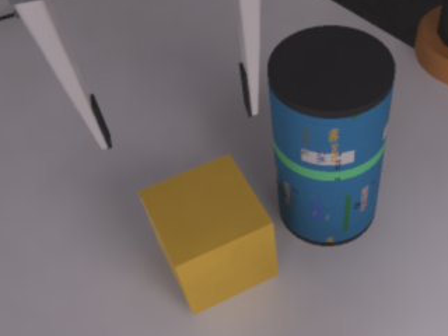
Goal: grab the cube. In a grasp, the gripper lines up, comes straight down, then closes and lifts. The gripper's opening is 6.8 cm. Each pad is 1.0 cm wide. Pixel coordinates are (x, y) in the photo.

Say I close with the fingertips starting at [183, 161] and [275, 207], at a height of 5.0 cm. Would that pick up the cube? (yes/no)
no
